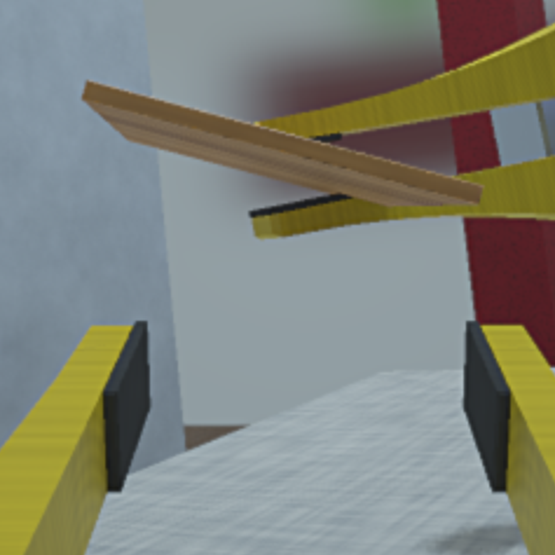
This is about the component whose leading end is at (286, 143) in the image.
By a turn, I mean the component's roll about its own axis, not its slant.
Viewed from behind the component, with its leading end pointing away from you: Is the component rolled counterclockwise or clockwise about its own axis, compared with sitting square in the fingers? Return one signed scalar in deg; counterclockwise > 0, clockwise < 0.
25.6
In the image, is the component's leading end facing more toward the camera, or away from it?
toward
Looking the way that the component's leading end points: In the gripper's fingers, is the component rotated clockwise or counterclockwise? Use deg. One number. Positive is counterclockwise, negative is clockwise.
25.6
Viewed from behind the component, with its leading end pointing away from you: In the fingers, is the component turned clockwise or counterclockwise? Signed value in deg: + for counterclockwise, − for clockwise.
25.6
